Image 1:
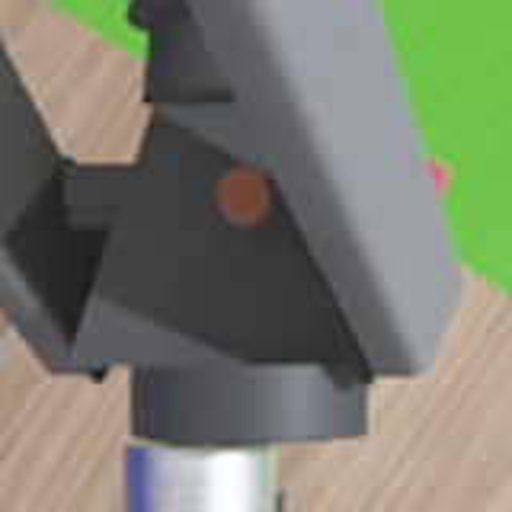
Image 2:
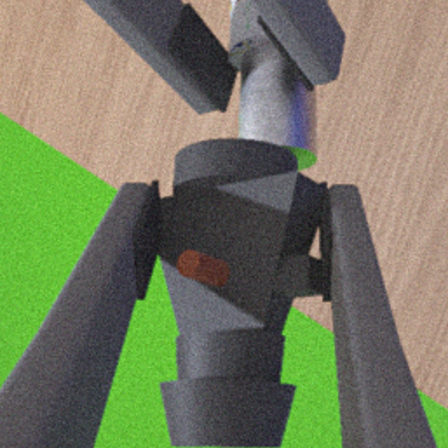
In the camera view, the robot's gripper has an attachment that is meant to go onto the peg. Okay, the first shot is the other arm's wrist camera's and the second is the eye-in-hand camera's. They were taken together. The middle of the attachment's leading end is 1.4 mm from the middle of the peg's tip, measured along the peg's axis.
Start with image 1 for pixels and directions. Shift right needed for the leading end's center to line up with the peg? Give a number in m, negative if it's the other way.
-0.006
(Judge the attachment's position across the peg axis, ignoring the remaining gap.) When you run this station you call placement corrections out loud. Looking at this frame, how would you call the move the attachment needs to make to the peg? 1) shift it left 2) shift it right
1
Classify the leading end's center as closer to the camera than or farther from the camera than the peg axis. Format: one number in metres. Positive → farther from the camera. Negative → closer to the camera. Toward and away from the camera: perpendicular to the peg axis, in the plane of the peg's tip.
-0.007
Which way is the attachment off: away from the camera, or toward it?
toward
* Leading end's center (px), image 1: (249,435)
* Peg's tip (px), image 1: (198,443)
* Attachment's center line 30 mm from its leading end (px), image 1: (246,179)
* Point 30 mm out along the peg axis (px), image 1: (194,198)
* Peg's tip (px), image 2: (277,159)
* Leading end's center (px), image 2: (236,160)
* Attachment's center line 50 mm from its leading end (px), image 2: (228,393)
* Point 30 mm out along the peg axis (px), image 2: (275,289)
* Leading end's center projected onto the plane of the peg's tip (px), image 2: (236,154)
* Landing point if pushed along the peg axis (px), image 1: (249,447)
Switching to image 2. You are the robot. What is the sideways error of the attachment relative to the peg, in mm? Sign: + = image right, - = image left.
-9 mm
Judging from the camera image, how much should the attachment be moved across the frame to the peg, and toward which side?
9 mm toward the right
